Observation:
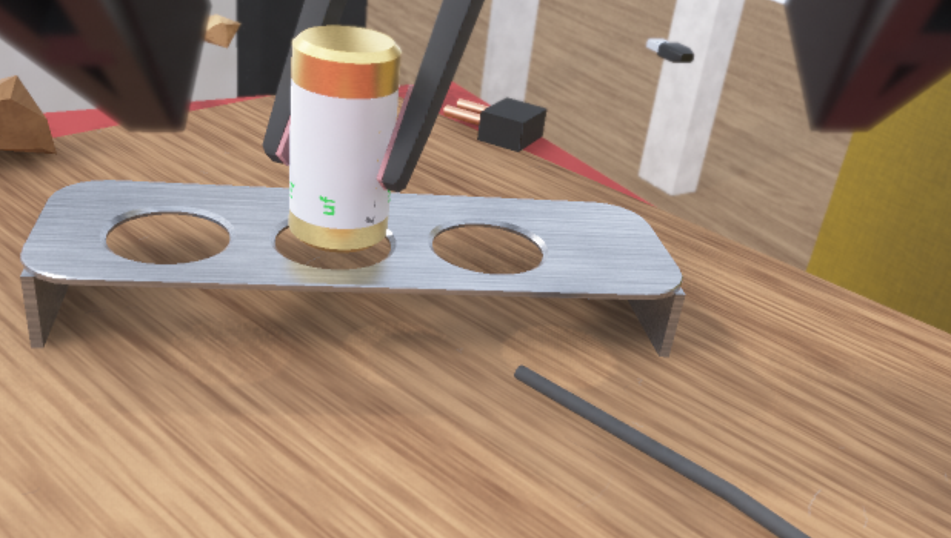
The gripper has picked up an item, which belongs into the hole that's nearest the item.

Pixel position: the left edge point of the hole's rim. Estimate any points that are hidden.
(274, 236)
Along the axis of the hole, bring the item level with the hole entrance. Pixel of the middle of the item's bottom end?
(338, 236)
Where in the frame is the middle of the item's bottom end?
(338, 233)
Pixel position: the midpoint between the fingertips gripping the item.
(331, 172)
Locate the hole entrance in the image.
(333, 239)
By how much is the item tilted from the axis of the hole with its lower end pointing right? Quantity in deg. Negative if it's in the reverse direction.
-0.2
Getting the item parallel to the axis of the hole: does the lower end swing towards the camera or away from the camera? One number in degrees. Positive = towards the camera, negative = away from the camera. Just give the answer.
0.1
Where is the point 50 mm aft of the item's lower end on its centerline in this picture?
(347, 54)
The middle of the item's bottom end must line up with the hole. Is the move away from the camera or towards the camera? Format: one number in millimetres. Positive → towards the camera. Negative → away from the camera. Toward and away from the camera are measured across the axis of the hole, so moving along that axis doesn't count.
2
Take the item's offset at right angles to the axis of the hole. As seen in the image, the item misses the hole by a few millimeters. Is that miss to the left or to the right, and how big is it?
To the right, 1 mm
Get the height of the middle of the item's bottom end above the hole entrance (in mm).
1 mm
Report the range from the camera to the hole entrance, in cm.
26.9 cm
